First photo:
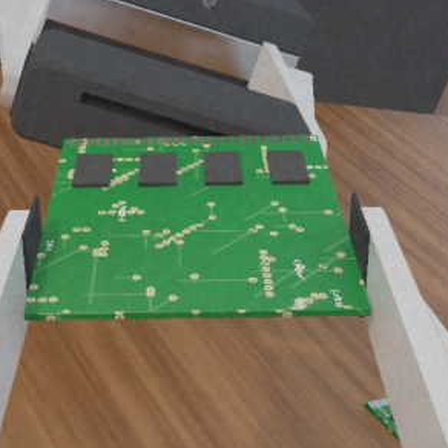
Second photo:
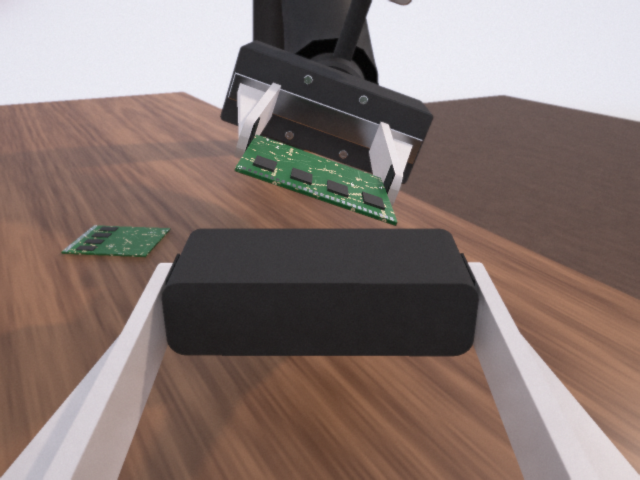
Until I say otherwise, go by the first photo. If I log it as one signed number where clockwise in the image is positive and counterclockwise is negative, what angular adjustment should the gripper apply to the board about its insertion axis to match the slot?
19.4°
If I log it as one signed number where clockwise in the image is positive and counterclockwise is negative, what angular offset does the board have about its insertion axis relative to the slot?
-19.4°
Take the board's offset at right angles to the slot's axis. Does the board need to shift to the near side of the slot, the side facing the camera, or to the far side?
far
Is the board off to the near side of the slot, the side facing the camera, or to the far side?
near
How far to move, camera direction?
6.9 mm away from the camera.
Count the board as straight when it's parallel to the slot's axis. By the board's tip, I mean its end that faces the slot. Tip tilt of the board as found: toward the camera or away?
As found, the tip is tilted 5.8° toward the camera.
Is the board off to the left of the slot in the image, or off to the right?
It's off to the left.
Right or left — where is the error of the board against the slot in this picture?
Left
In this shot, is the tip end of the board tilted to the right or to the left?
It's tilted to the right.
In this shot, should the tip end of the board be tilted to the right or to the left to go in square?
It should be tilted to the left.
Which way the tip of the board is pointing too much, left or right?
It points too much to the right.
